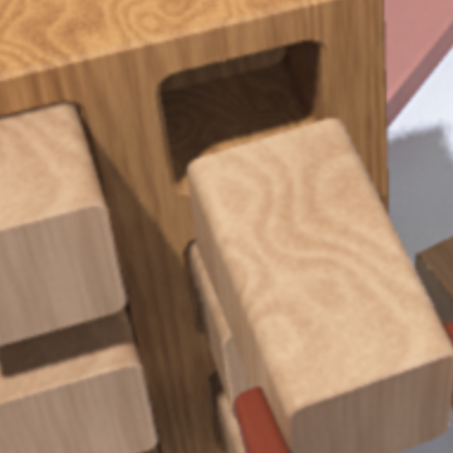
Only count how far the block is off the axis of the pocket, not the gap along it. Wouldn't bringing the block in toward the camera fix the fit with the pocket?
Yes
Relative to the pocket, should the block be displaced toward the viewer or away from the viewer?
Toward the viewer
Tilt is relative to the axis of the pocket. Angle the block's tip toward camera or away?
away
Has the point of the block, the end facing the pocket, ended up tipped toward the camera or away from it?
Toward the camera
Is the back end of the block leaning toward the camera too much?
No
